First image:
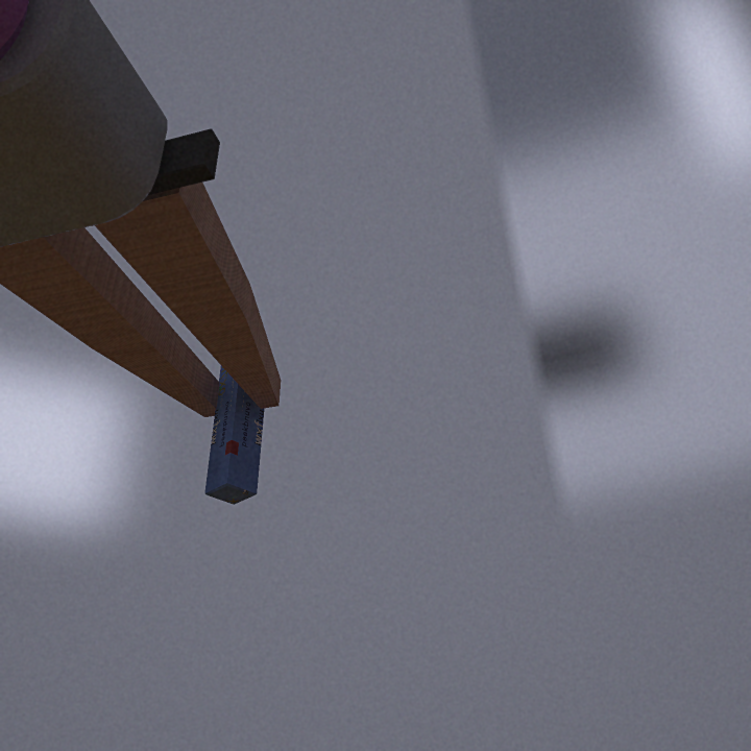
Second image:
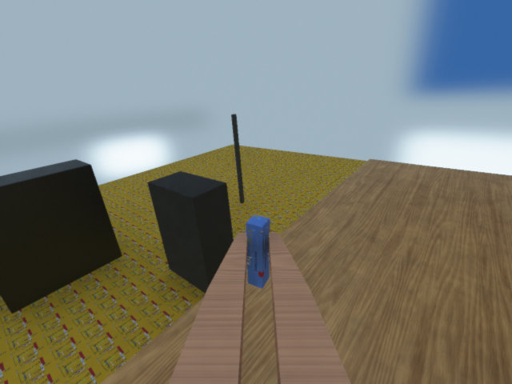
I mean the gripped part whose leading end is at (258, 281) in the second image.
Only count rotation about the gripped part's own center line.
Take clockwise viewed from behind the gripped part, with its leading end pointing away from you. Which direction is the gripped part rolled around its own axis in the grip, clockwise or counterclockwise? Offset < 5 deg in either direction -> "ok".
clockwise

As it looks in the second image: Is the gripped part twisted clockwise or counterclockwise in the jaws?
clockwise

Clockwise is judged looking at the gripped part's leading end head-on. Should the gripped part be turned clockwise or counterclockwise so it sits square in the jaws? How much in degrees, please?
27 deg clockwise
